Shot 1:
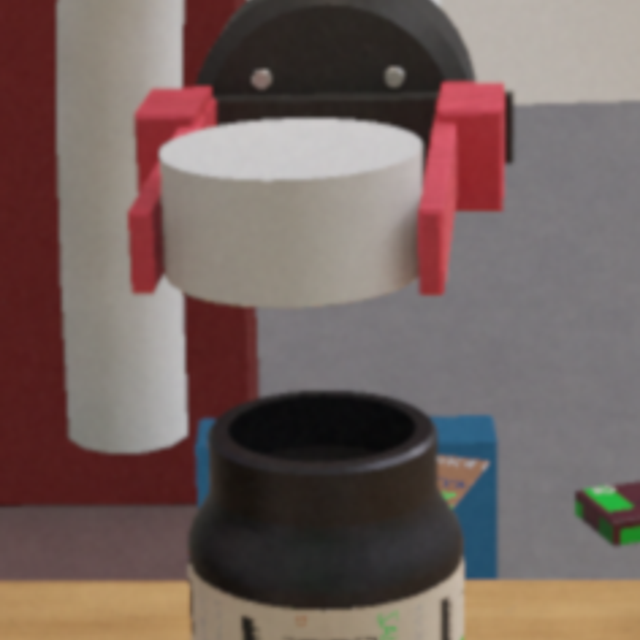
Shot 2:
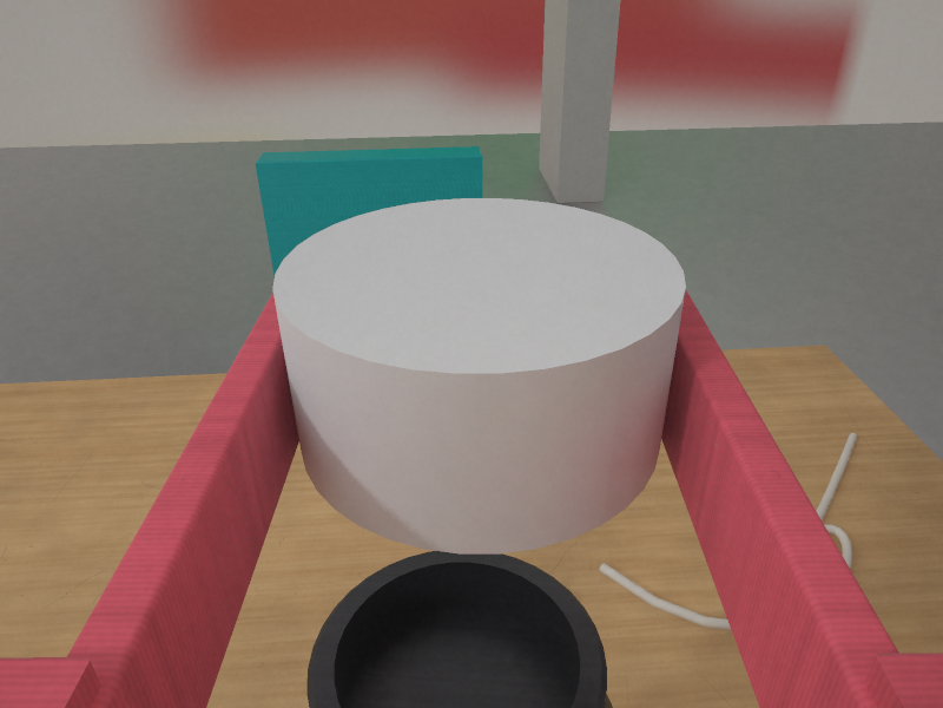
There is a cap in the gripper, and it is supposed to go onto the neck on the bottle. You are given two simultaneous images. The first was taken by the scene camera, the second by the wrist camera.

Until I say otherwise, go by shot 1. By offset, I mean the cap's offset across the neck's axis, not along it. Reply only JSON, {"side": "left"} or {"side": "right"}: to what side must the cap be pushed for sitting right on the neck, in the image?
{"side": "right"}
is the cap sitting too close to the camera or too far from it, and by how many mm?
too close to the camera, 11 mm
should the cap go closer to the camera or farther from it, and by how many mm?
farther from the camera, 11 mm
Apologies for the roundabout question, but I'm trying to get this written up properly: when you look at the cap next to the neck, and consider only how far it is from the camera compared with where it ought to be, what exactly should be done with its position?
Move it farther from the camera
